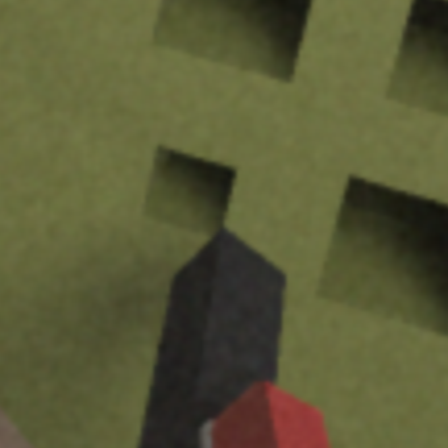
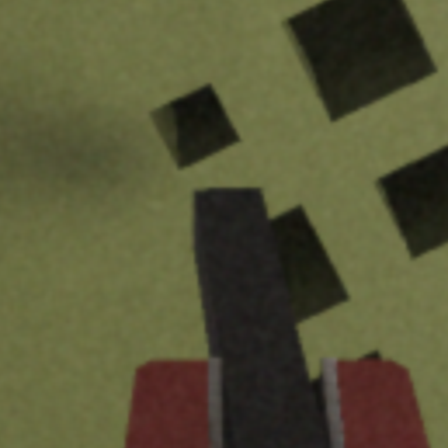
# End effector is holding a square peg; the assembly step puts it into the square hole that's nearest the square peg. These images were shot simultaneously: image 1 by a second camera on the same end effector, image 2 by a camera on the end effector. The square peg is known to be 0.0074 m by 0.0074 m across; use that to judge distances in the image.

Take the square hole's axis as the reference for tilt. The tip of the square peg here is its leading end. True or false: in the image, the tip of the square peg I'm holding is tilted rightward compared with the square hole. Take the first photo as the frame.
False
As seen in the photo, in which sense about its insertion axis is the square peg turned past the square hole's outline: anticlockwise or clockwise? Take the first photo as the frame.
clockwise
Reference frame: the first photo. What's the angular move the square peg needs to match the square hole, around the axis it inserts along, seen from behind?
27 degrees counterclockwise
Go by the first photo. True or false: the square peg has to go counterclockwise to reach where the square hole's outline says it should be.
True.
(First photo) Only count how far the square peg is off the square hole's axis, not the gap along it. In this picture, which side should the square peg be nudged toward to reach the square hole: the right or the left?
It should be nudged toward the left.
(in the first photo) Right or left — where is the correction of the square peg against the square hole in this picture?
Left
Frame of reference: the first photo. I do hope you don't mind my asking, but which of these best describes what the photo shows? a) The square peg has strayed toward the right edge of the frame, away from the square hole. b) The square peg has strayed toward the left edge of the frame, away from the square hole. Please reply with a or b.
a
